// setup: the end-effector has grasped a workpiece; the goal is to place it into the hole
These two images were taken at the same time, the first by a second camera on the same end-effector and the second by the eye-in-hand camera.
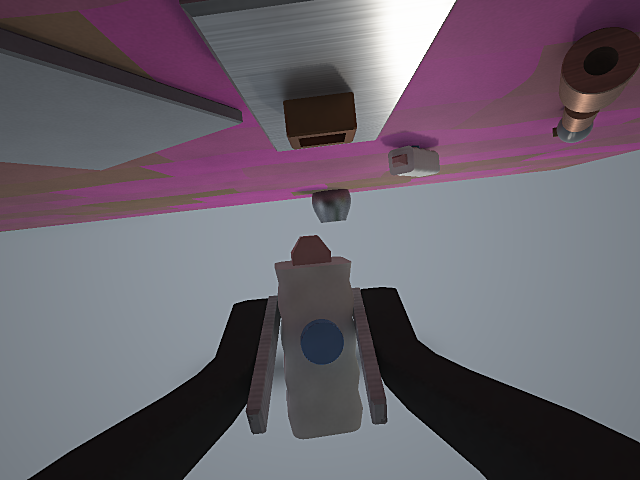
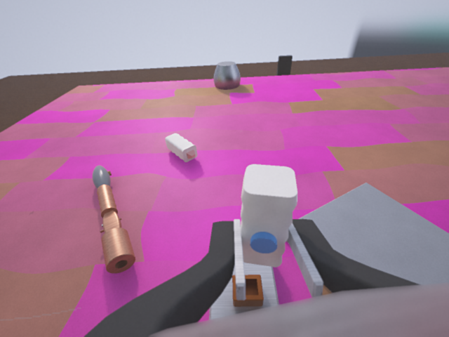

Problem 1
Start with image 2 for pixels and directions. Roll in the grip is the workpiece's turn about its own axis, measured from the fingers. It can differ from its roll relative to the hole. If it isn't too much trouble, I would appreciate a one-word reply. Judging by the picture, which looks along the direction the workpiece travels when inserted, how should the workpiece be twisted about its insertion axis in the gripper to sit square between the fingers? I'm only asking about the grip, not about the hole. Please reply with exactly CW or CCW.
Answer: CCW
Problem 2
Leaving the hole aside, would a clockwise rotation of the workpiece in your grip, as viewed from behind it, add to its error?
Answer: Yes
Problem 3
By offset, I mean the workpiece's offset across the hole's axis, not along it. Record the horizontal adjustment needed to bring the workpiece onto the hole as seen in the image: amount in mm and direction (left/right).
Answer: 4 mm left
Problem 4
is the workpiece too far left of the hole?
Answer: no
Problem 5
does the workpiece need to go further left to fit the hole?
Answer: yes
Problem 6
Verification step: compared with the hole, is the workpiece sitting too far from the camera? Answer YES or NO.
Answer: YES
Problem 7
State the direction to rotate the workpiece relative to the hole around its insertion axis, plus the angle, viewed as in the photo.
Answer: counterclockwise, 8.9°
